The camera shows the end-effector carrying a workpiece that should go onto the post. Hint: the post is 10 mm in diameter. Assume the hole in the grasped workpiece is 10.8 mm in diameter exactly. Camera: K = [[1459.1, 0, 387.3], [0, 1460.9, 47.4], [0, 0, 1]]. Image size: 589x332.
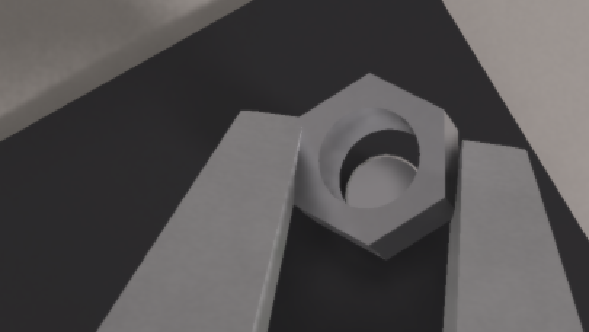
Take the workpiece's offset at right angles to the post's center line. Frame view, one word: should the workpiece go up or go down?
down
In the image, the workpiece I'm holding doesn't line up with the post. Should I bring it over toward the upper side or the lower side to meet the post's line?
lower
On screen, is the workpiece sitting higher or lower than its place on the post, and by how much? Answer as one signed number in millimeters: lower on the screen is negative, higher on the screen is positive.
+0.9 mm
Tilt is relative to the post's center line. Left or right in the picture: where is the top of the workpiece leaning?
Left
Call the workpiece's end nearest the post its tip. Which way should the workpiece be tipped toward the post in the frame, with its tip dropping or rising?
rising
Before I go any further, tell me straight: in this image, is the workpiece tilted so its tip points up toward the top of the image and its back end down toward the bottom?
No
